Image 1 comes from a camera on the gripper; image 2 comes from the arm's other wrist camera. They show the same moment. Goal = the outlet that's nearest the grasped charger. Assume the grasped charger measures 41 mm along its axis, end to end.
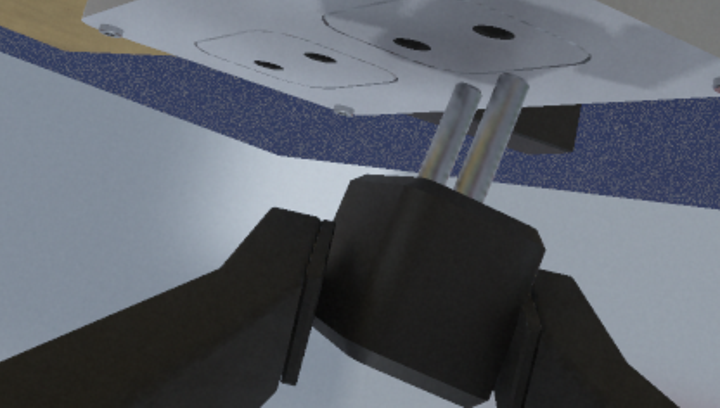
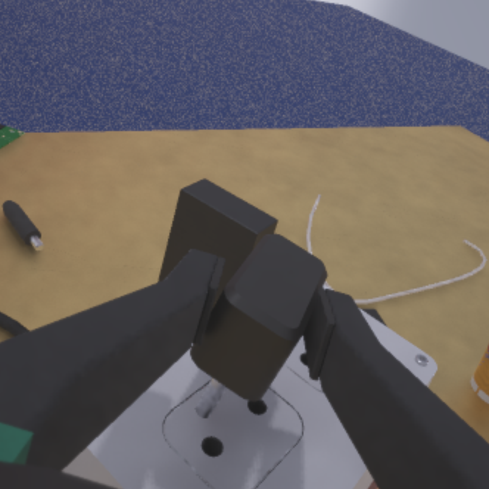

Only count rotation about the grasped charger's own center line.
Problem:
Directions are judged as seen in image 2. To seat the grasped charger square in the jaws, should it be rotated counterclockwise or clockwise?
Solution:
Counterclockwise
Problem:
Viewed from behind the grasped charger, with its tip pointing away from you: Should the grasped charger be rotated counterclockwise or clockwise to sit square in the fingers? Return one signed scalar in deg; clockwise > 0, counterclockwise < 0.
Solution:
-13
